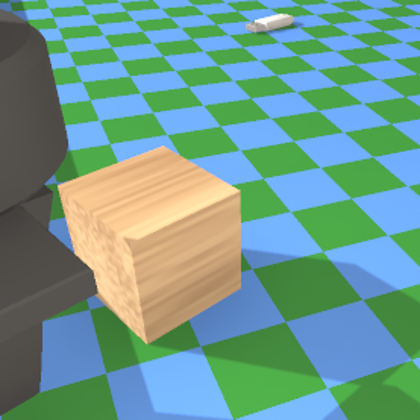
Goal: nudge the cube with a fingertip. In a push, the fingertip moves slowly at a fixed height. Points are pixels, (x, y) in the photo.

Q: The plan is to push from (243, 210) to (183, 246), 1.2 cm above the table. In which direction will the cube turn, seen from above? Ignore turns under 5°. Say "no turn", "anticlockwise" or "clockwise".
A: no turn
